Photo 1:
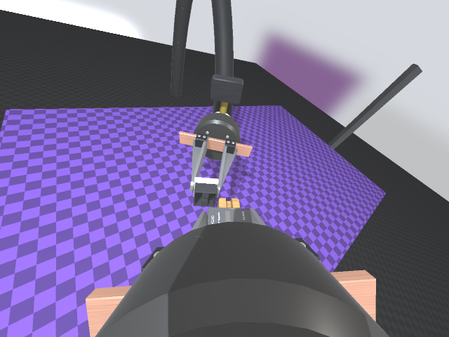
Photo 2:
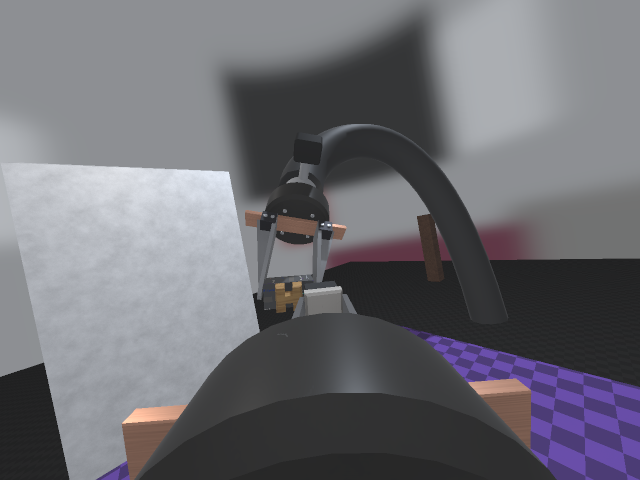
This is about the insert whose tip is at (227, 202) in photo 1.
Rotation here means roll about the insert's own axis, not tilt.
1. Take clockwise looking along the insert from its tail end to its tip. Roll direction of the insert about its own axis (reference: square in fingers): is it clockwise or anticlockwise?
Clockwise
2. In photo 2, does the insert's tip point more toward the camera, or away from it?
Toward
